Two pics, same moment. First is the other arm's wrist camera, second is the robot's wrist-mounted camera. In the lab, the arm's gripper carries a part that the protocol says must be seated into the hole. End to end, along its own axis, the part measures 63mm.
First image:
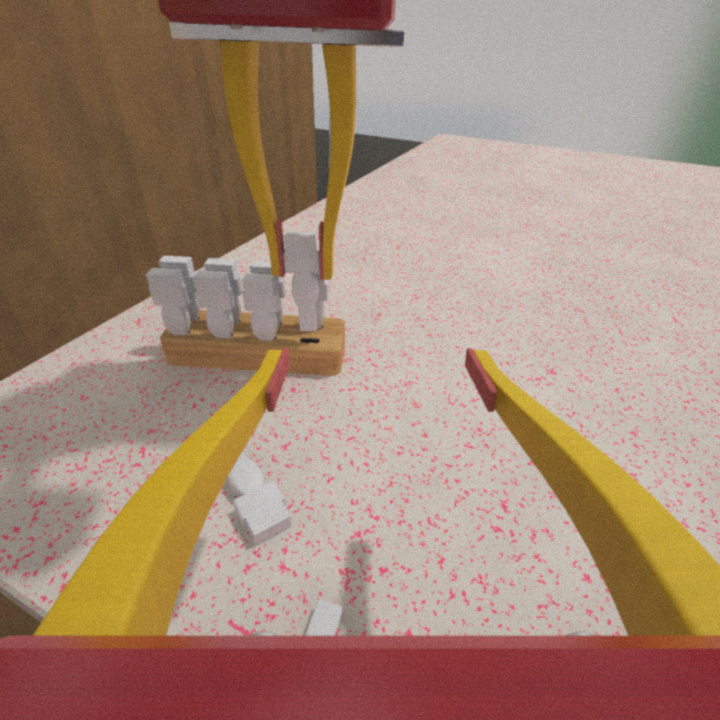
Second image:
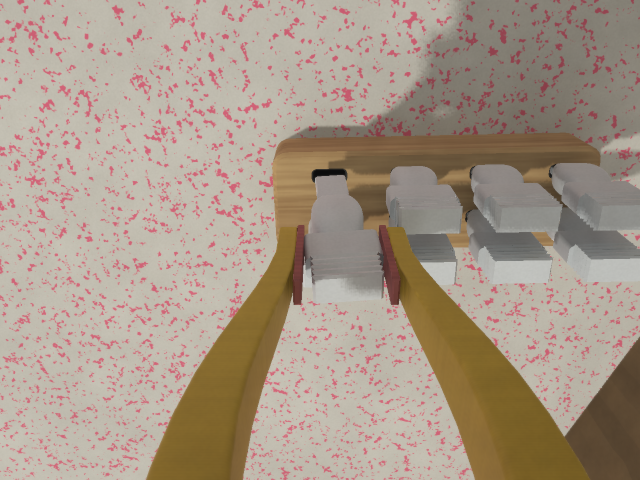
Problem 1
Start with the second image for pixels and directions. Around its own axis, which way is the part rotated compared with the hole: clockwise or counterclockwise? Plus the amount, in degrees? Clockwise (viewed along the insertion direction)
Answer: Counterclockwise, 1.3°

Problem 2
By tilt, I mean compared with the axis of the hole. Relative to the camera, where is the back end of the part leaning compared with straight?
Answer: Away from the camera

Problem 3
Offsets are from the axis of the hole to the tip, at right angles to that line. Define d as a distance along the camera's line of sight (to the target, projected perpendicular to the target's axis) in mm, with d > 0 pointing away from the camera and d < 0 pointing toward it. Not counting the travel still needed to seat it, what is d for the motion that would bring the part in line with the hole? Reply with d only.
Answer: 2.0

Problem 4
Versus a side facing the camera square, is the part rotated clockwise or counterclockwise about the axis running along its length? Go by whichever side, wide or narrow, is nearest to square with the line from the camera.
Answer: Clockwise
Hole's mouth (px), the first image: [309, 340]
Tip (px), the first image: [308, 330]
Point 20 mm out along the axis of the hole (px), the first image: [308, 315]
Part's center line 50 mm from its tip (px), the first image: [302, 255]
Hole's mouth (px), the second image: [329, 176]
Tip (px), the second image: [330, 179]
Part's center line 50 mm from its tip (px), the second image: [343, 260]
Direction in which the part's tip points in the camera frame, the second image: [-0.06, -0.56, 0.83]
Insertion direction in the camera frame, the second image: [0.00, -0.42, 0.91]
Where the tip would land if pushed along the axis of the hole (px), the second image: [329, 170]
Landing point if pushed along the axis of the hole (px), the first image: [309, 342]

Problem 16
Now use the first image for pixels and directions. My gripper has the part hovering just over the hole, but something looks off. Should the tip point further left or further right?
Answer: Further left.

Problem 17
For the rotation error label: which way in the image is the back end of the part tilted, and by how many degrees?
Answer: Left, 1.7°
